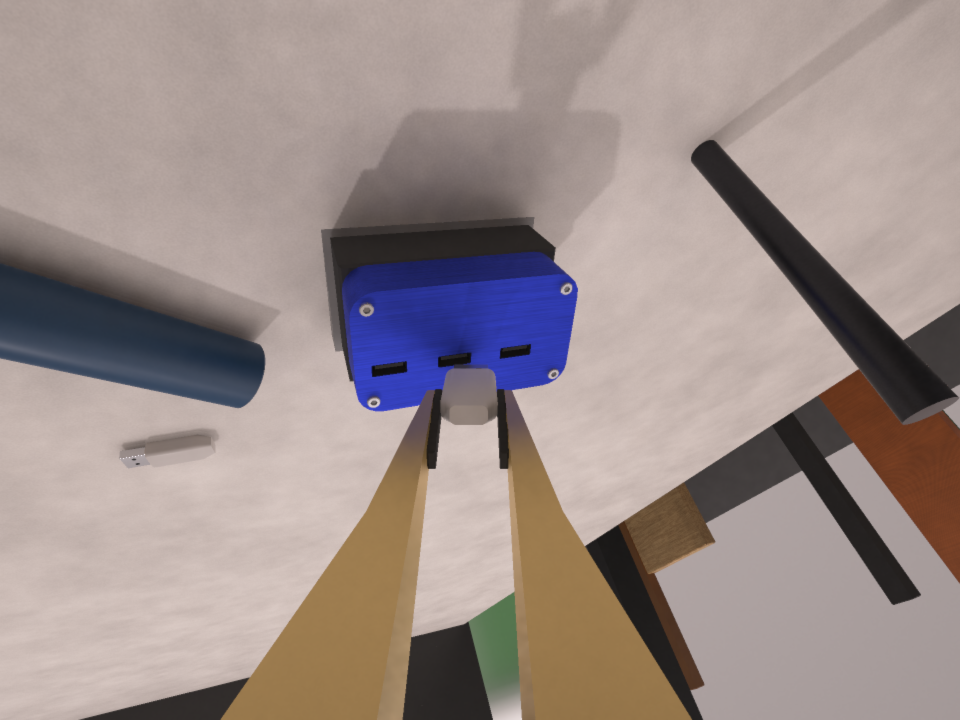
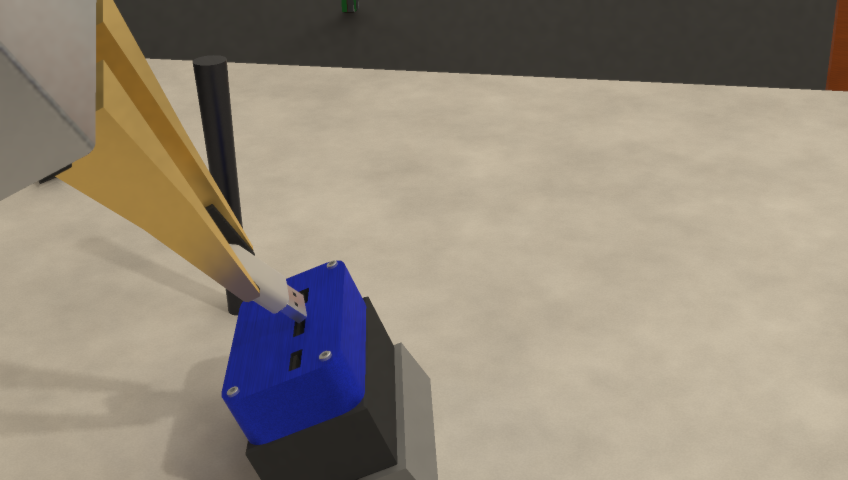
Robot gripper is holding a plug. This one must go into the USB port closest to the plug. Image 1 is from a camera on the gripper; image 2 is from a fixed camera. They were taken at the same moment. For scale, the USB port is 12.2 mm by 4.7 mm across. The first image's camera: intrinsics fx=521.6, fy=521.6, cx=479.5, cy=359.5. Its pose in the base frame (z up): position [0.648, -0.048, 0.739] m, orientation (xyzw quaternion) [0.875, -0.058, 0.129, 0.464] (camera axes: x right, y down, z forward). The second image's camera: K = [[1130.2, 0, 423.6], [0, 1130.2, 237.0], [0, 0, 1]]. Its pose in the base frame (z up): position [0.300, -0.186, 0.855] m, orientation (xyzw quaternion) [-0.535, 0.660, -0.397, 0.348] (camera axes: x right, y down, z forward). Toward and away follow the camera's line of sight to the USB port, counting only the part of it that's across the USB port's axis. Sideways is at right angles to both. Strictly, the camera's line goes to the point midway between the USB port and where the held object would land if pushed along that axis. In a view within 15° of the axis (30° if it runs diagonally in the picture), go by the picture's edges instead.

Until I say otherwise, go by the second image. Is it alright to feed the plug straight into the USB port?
Not yet. Tilt the plug's tail end 22 degrees to the right and 14 degrees away from the viewer, pivoting on its tip. Move the plug 3.8 mm to the left and 3.9 mm toward the viewer. Then slide it straight in.

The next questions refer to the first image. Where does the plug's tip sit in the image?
x=471, y=370

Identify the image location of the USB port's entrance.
x=454, y=359

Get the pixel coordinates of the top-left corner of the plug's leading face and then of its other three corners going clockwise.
x=454, y=364, x=488, y=364, x=488, y=376, x=454, y=376

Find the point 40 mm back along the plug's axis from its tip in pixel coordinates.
x=468, y=411

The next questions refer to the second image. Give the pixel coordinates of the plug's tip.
x=301, y=309

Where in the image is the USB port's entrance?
x=299, y=327

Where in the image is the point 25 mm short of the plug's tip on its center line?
x=254, y=278

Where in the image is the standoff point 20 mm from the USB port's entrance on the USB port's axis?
x=275, y=284

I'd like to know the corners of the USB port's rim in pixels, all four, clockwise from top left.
x=294, y=321, x=306, y=316, x=304, y=333, x=292, y=337

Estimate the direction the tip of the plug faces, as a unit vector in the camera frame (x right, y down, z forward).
[0.61, 0.49, 0.62]

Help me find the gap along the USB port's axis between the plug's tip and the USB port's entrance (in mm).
4.2 mm

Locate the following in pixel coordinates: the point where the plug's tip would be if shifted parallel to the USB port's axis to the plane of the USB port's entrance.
x=306, y=318

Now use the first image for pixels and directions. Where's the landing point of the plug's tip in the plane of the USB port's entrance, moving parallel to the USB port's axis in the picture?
x=467, y=363

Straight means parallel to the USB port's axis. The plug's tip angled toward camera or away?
away

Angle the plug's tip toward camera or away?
toward
